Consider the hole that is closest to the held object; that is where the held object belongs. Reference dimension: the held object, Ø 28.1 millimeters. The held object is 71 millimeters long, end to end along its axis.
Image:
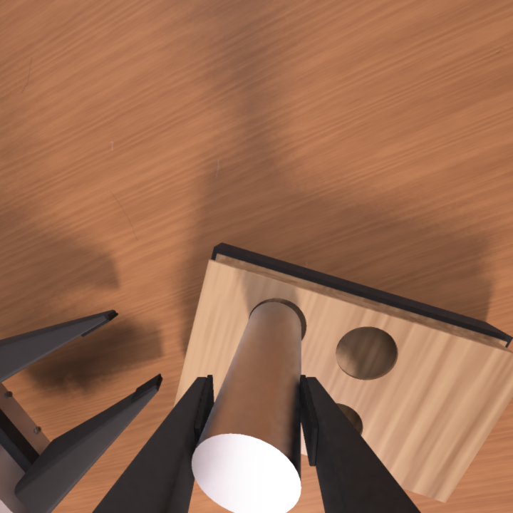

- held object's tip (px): (274, 326)
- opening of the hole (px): (276, 325)
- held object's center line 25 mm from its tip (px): (268, 356)
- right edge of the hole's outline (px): (306, 328)
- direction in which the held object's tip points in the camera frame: [0.18, -0.26, 0.95]
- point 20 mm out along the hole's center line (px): (275, 346)
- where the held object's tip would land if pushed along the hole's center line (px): (274, 322)
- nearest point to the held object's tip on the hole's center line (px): (276, 329)
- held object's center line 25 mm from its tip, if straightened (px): (272, 354)

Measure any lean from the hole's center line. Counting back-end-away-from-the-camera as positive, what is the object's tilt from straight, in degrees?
3.8 degrees

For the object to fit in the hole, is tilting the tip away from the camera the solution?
Yes

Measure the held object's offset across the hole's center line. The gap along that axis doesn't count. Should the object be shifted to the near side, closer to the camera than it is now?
No

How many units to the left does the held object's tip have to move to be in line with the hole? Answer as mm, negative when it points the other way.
-1

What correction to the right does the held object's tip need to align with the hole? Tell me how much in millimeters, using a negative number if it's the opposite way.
1

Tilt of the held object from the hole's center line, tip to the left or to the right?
right

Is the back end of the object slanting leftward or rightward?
It slants leftward.
